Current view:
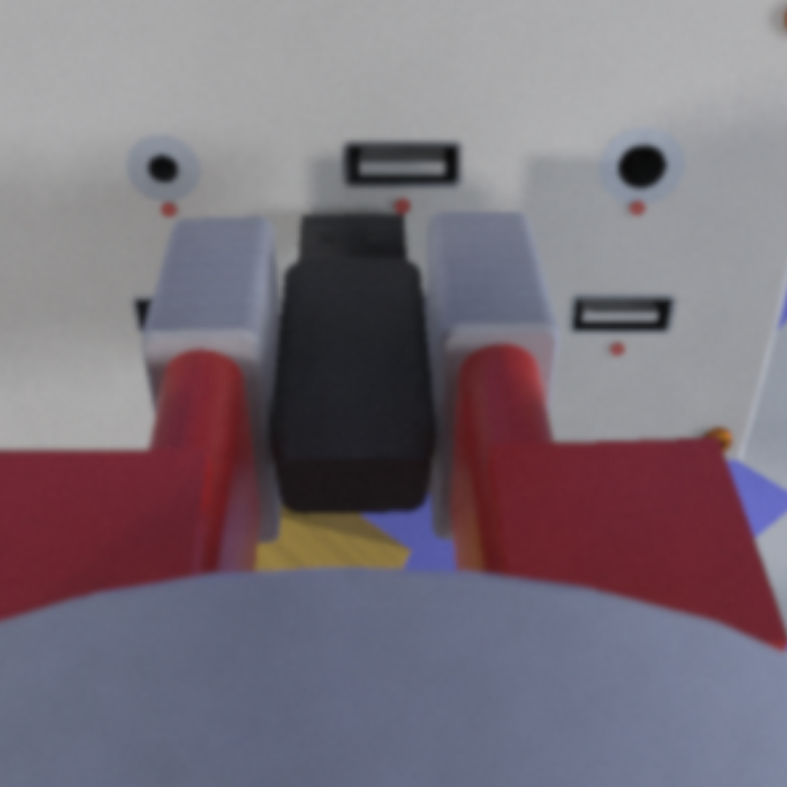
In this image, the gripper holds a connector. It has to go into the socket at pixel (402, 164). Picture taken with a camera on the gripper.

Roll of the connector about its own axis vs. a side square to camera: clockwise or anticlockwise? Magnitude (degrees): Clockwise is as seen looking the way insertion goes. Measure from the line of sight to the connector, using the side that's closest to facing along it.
1° anticlockwise

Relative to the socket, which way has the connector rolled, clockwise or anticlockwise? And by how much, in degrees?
1° clockwise

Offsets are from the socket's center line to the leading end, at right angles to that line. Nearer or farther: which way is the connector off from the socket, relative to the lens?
Farther

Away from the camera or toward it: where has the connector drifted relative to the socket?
Away from it

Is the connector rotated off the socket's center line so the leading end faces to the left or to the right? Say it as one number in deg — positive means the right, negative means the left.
-2

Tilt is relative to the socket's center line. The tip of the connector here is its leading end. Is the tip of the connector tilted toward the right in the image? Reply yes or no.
no

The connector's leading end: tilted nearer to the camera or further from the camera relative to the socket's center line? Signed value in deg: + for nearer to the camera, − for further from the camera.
0

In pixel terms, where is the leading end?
(353, 229)

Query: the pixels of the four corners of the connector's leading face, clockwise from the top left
(300, 213), (404, 211), (404, 244), (302, 246)

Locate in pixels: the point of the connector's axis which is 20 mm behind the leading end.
(353, 331)

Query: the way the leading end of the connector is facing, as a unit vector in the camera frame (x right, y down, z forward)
[0.00, -0.62, 0.78]

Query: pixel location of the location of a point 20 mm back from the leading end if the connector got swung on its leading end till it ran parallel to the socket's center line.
(344, 332)

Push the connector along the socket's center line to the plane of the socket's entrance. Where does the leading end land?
(353, 223)
